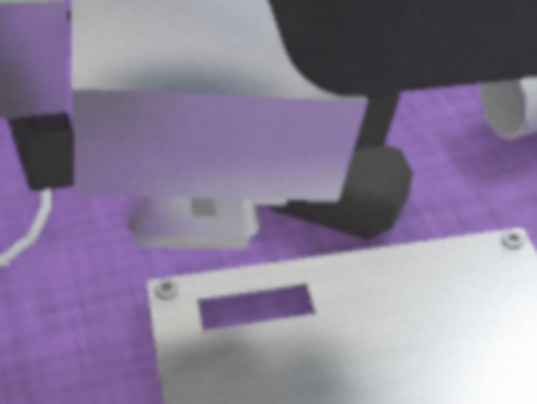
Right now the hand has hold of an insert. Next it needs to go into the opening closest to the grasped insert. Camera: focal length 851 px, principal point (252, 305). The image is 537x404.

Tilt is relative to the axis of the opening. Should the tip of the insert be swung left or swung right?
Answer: It should be swung right.
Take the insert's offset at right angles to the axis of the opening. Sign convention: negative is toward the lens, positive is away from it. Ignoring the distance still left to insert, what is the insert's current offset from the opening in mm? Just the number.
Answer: 4.9
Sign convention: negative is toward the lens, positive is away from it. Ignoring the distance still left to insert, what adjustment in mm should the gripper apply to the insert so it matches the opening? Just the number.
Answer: -4.9
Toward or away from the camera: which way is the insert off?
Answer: Away from the camera
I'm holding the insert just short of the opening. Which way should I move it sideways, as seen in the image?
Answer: Right.
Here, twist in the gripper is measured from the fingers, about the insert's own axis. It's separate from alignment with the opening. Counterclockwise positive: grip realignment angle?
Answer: +13°
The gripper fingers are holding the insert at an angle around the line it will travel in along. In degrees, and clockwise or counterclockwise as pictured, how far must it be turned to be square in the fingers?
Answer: 13 degrees, counterclockwise
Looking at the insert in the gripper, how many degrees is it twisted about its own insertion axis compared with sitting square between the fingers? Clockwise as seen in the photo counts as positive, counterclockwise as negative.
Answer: 13°
